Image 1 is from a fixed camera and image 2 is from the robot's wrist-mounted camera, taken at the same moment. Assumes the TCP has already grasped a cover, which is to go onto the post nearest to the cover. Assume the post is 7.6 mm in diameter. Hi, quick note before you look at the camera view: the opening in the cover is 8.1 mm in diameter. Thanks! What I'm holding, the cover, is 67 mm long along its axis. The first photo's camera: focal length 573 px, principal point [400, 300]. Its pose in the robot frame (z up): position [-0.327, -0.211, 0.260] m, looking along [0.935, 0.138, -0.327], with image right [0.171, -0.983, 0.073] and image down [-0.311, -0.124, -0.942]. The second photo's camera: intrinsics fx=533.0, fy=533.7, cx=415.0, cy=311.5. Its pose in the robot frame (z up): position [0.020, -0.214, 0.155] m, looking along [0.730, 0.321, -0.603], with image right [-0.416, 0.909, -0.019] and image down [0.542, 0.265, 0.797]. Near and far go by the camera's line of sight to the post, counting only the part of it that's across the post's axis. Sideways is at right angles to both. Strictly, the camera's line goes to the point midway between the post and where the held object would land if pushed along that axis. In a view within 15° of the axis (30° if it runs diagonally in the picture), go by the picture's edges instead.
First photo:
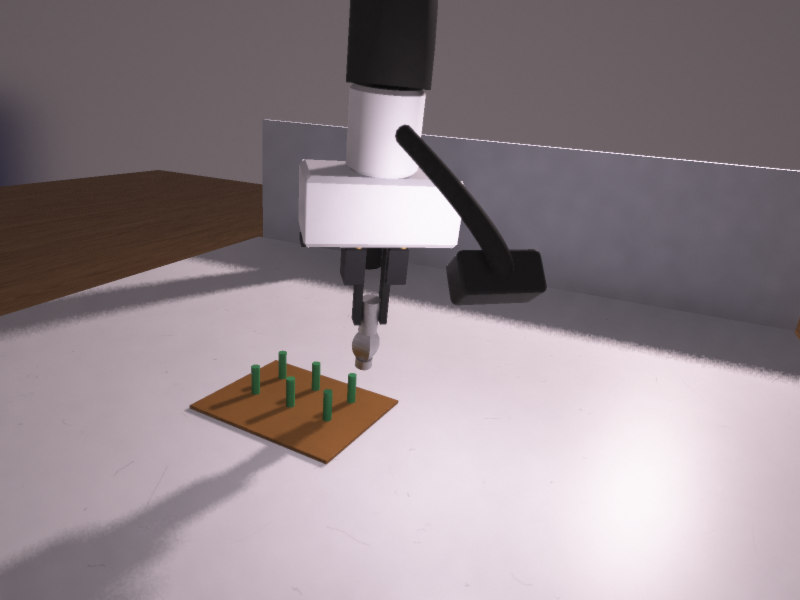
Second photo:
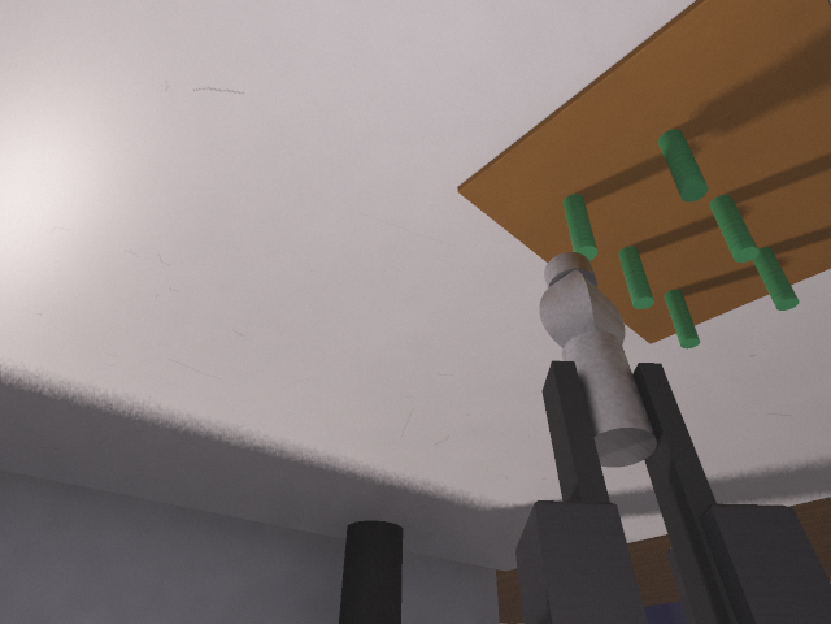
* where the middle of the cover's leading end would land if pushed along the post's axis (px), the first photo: [362, 375]
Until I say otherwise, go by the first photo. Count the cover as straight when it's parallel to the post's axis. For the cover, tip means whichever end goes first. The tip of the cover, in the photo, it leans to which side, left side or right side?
left
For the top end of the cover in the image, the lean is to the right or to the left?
right
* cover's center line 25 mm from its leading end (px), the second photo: [583, 323]
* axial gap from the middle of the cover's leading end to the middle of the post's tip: 10.2 mm
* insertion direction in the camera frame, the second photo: [0.02, -0.80, 0.60]
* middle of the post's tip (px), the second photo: [585, 253]
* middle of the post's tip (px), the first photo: [352, 374]
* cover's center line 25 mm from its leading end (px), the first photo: [366, 341]
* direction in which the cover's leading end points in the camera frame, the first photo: [-0.13, 0.86, 0.49]
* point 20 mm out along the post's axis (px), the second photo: [596, 300]
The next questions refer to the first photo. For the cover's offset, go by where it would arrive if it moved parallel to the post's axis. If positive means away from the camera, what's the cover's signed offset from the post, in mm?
-1.0 mm
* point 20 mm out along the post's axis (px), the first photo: [353, 354]
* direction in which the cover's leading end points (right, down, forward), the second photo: [0.03, -0.67, 0.74]
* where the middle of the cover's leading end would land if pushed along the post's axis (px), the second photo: [562, 247]
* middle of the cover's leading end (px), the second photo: [567, 270]
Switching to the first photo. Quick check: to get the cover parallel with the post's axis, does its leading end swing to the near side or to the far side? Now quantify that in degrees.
11° to the near side
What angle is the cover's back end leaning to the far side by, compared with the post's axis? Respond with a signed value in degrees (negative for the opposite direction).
-11
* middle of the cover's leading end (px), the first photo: [363, 365]
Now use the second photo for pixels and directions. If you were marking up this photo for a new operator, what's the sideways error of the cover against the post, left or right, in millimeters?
Left, 6.9 mm
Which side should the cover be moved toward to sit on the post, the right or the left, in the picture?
right
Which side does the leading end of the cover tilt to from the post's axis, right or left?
left
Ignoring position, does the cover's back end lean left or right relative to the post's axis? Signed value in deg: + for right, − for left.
+3
